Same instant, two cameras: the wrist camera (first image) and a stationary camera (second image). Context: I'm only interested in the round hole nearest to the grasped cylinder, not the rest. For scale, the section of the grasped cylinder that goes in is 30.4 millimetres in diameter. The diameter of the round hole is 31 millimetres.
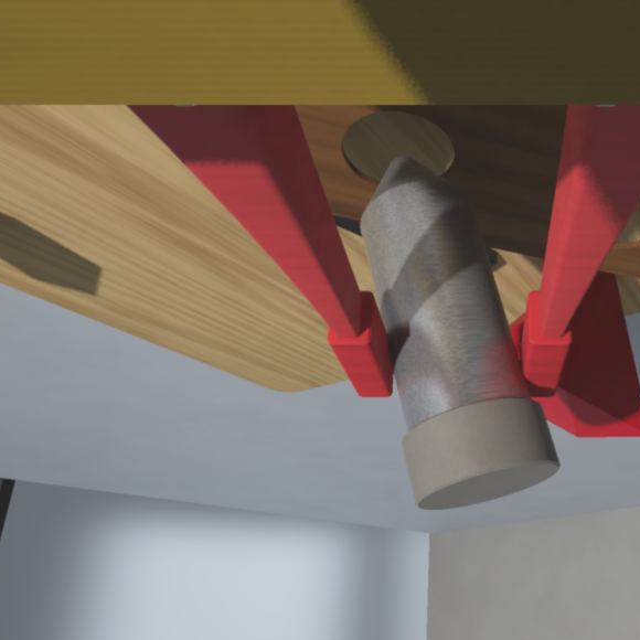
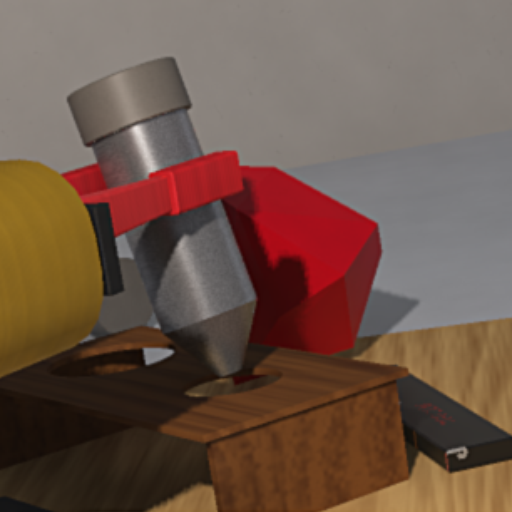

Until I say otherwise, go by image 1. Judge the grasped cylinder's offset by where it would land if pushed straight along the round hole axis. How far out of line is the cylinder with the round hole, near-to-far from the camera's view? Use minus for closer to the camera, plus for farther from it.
+1 mm
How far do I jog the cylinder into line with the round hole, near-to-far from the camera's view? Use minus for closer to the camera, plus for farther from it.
-1 mm
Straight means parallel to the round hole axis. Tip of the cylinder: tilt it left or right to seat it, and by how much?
Right by 15°
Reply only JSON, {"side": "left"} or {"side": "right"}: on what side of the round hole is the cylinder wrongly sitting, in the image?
{"side": "right"}
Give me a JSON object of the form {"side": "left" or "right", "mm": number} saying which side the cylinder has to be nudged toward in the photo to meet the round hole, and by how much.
{"side": "left", "mm": 1}
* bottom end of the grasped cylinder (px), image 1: (402, 165)
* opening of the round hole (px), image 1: (398, 154)
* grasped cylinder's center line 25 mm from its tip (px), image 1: (422, 240)
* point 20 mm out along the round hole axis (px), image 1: (395, 215)
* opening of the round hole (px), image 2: (231, 381)
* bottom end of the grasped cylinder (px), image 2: (231, 372)
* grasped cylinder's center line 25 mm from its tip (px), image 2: (201, 294)
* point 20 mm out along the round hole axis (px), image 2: (221, 317)
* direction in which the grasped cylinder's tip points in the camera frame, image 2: [0.35, 0.93, 0.13]
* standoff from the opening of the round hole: 2 mm
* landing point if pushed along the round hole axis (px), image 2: (232, 380)
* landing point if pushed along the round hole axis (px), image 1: (402, 158)
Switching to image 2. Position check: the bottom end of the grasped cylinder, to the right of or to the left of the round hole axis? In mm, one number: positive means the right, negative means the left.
0
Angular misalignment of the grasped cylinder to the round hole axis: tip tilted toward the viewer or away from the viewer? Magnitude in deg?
10 degrees toward
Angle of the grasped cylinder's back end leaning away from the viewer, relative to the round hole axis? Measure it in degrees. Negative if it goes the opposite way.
10
